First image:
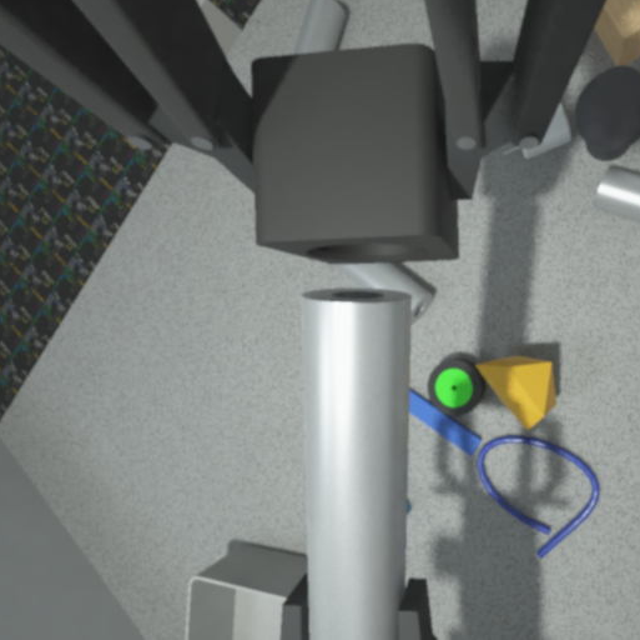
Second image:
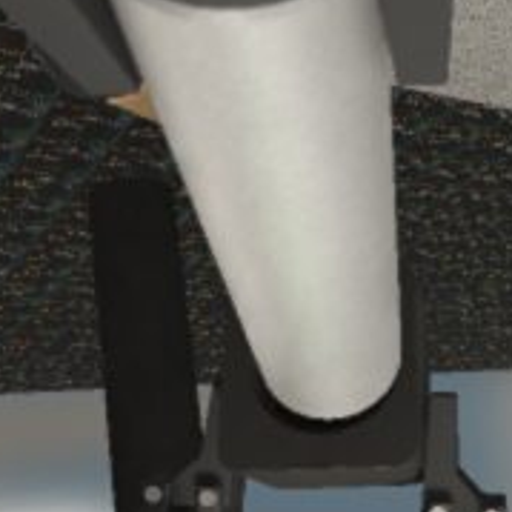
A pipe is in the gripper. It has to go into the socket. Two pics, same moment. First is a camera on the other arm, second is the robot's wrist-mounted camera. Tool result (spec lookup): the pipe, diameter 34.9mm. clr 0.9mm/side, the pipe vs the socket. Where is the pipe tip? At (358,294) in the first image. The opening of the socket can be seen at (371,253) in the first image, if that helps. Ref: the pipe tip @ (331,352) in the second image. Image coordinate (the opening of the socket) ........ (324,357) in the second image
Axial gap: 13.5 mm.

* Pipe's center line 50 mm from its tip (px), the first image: (358,436)
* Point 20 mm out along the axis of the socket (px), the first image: (373,314)
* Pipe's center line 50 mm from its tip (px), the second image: (310,255)
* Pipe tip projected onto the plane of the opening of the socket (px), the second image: (340,364)
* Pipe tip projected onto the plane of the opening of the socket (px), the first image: (357,253)

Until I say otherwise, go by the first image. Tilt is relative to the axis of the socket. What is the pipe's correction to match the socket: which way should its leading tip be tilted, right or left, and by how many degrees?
Left, 2 degrees

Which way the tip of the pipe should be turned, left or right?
It should be turned to the left.

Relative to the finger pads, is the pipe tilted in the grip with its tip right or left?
Right

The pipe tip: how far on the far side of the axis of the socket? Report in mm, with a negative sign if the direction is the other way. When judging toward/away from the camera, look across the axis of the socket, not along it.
-0.5

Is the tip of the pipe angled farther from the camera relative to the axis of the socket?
No

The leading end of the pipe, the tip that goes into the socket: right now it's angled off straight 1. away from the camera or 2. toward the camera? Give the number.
2

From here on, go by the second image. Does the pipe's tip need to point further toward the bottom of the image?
No
